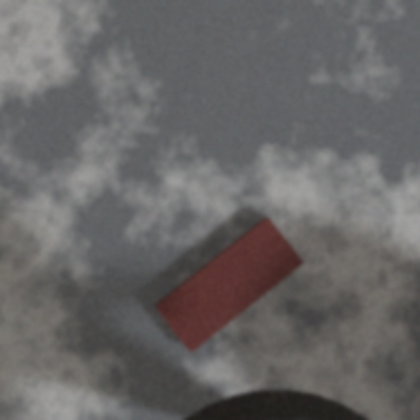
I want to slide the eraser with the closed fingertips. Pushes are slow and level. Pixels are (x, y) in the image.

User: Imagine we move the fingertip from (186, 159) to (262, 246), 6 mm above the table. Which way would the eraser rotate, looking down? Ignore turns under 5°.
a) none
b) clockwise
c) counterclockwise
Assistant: b
